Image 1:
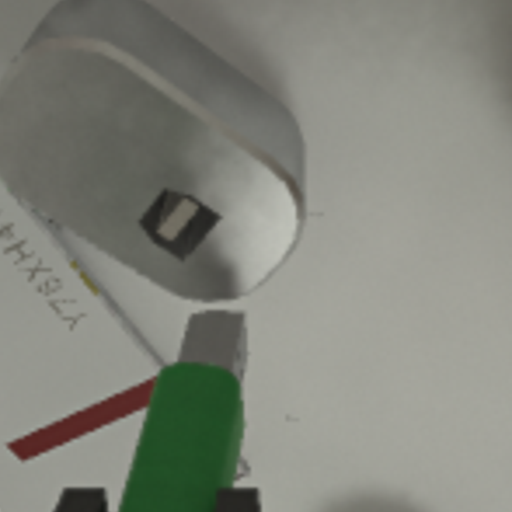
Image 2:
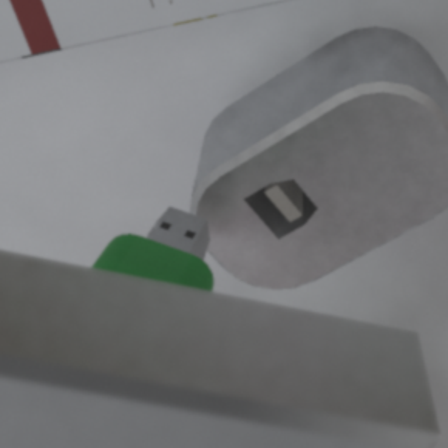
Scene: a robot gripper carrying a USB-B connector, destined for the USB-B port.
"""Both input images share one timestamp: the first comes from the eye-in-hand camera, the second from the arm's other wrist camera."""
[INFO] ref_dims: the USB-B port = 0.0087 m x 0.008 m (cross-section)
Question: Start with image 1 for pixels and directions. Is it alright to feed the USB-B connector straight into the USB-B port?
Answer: No. Swing the USB-B connector's tail end 4° to the right and 11° nearer to the camera, pivoting on its tip. Turn it 39° clockwise, as seen from its tail end. Move the USB-B connector 7.7 mm to the left and 11.9 mm nearer to the camera. Then slide it straight in.
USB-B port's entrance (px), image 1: x=177, y=222
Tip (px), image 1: x=219, y=330
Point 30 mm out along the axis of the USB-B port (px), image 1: x=144, y=369
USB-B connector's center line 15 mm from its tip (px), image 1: x=198, y=419
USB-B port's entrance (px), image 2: x=283, y=206
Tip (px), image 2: x=182, y=233
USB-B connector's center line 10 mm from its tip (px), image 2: x=162, y=268
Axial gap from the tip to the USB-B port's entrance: 5.2 mm
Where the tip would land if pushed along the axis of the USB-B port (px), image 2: x=187, y=212
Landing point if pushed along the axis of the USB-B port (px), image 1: x=222, y=307

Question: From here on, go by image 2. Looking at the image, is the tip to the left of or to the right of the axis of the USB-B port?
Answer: Left

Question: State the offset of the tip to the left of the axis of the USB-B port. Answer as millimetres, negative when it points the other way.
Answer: 13.8
